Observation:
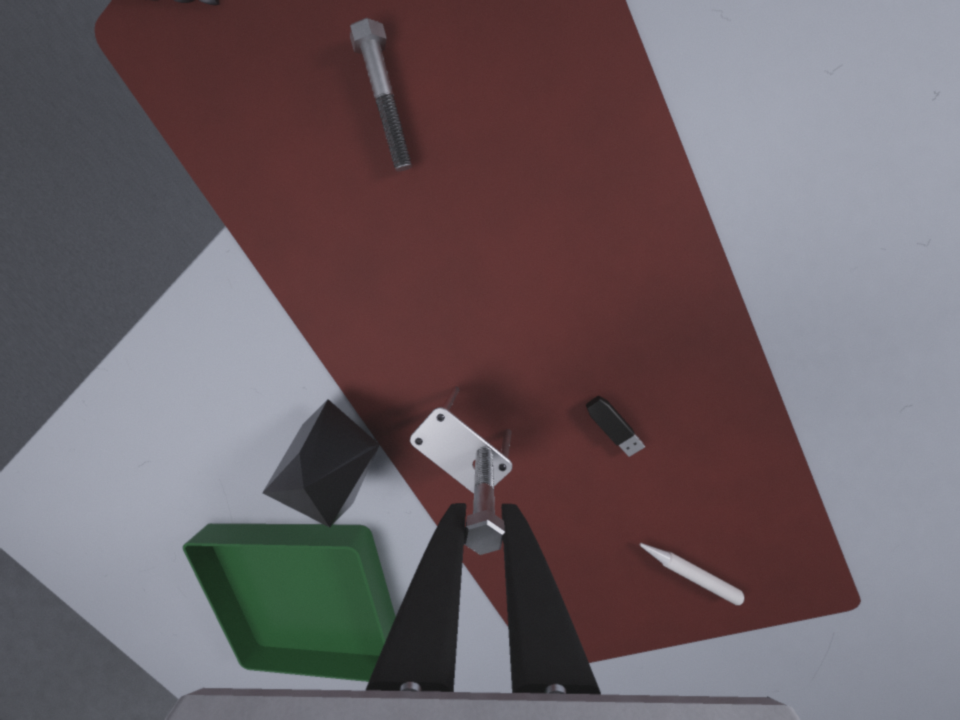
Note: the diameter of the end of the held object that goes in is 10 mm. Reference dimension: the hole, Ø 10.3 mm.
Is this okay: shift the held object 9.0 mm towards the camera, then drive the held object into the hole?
Not yet. That move goes the wrong way. Swing the held object's back end 7.5° left and 3.3° away from the camera, pivoting on its tip. Shift the held object 9.0 mm away from the camera. Then slide it straight in.

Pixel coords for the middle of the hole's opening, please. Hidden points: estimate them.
(480, 465)

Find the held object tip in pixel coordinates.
(484, 453)

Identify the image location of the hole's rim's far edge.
(479, 472)

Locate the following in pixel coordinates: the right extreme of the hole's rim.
(489, 467)

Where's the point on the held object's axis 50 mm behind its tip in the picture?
(483, 516)

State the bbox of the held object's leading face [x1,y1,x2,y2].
[475, 446, 492, 460]

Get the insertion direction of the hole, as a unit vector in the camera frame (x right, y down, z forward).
[0.15, -0.32, 0.93]

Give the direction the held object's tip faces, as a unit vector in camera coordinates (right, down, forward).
[0.01, -0.30, 0.95]
